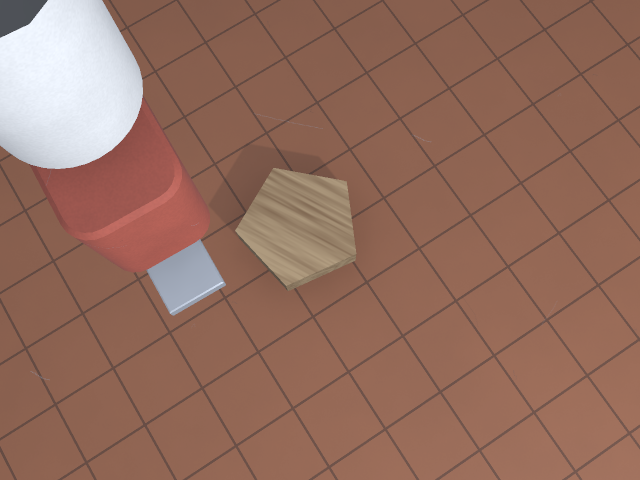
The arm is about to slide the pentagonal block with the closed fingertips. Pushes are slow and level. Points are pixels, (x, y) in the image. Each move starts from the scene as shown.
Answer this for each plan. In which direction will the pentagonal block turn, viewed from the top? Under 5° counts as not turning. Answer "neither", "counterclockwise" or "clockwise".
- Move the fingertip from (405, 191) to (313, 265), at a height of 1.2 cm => clockwise
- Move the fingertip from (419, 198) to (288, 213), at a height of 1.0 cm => counterclockwise
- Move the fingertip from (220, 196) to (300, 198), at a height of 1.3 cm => clockwise
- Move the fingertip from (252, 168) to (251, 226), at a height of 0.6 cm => counterclockwise
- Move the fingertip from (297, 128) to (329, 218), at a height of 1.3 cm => clockwise
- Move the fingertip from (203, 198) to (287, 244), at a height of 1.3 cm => counterclockwise
